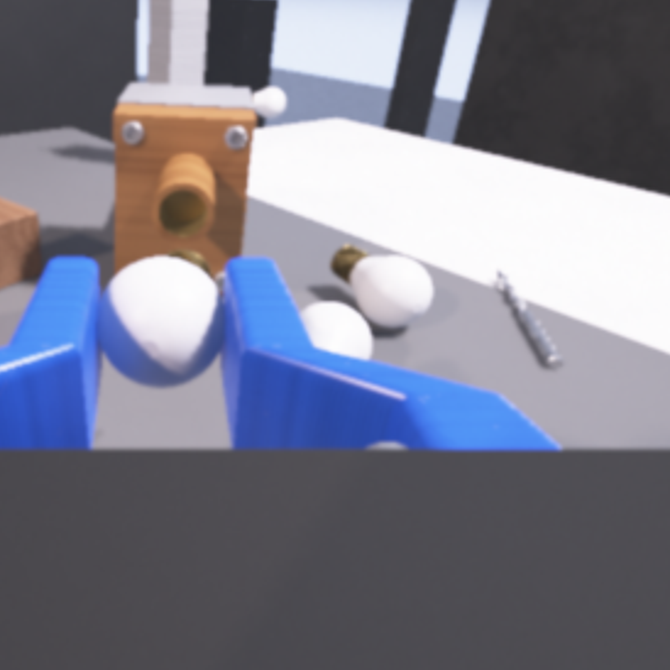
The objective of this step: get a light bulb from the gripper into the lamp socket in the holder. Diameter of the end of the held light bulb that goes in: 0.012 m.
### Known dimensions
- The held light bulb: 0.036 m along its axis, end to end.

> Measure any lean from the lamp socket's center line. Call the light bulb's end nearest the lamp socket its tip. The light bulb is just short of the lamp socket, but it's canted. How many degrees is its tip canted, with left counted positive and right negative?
-7°
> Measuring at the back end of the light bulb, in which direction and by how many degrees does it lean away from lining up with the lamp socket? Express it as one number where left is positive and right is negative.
+7°
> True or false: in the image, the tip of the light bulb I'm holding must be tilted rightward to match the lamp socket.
False
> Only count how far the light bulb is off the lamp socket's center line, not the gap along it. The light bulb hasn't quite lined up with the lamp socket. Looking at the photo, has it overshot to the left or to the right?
It has overshot to the right.
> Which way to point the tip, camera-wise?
Toward the camera.
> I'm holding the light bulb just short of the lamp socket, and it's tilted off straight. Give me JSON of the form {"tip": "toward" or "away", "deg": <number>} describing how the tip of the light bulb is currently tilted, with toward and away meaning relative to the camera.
{"tip": "away", "deg": 6}
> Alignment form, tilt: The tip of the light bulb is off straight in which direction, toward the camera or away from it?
The tip is off straight by 6° away from the camera.
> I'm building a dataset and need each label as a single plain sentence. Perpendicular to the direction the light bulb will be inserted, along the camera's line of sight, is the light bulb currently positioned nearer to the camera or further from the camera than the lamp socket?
It is positioned nearer to the camera.
